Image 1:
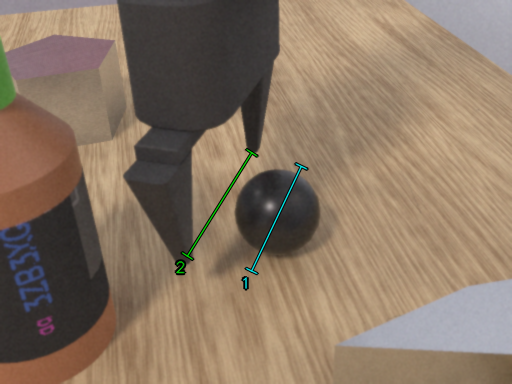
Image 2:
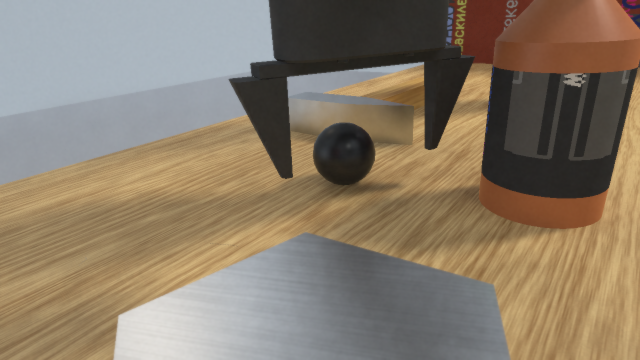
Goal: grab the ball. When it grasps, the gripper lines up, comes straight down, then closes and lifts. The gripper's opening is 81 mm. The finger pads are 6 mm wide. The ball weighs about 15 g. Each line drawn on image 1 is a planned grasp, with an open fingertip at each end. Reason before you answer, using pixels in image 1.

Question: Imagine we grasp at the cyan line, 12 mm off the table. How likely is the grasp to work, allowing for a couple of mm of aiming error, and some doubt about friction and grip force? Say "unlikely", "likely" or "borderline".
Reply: Open fingertips: (251, 271) and (301, 166)
Way in: clear.
The fingers overlap it by 25 mm from their tips.
Width at the pads: 36 mm
Once gripped, the pads press on it head-on.
Weight: about 15 g
Center of mass: (277, 212), 2 mm horizontally from the middle of where it's gripped
The pads can hold that.
Answer: likely
